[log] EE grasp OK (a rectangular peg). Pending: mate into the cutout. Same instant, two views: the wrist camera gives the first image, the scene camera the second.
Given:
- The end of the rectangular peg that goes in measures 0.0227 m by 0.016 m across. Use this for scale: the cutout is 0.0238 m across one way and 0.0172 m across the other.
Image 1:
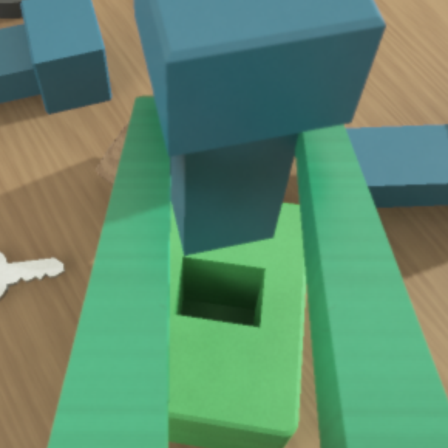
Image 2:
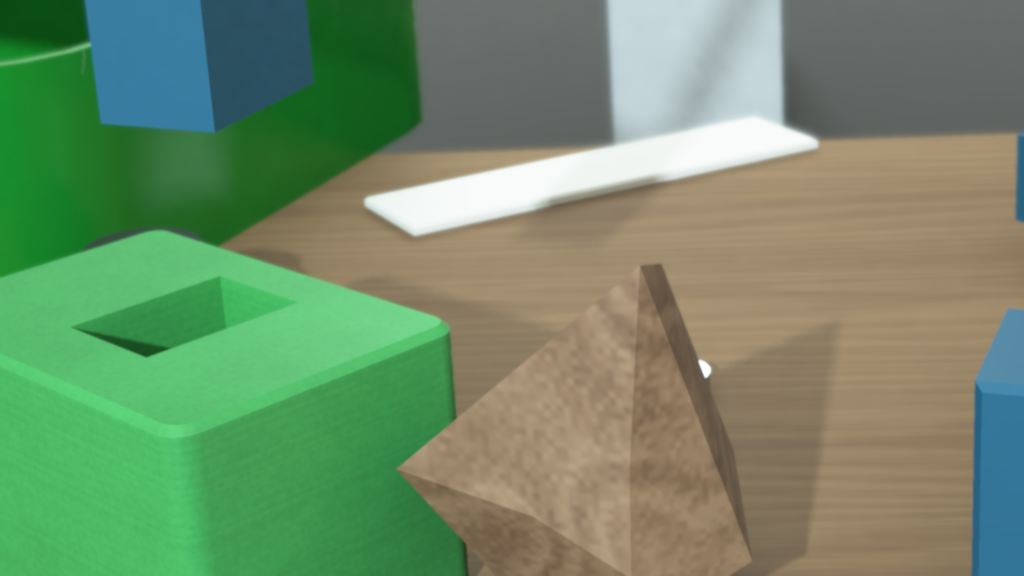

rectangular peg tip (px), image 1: [221, 218]
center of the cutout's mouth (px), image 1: [220, 291]
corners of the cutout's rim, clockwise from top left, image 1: [182, 256], [265, 268], [260, 327], [173, 314]
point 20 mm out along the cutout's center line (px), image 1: [223, 263]
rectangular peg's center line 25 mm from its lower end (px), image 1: [226, 167]
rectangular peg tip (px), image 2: [210, 102]
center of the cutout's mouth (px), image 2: [185, 314]
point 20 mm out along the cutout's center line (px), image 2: [166, 165]
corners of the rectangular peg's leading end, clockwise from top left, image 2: [101, 123], [205, 75], [313, 82], [214, 132]
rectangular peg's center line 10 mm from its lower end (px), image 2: [200, 22]
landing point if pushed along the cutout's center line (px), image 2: [235, 323]
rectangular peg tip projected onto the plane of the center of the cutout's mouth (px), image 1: [216, 262]
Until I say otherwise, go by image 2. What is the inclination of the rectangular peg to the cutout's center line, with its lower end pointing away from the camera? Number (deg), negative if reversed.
0
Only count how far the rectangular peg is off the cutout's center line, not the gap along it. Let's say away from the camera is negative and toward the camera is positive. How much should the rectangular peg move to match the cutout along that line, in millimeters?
-5.6 mm
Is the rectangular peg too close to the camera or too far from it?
Too close
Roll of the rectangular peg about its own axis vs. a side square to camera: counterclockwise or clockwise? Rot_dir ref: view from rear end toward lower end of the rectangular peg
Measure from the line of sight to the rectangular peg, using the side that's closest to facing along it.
clockwise
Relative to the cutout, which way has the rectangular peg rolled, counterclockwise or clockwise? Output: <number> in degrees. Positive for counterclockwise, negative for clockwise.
21
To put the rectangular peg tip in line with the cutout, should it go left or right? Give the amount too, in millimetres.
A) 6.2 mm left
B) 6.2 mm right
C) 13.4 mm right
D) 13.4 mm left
A
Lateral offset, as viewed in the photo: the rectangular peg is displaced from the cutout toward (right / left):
Right
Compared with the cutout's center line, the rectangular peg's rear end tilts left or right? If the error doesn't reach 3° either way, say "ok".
ok
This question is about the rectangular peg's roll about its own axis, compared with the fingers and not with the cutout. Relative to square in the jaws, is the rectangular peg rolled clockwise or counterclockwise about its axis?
counterclockwise
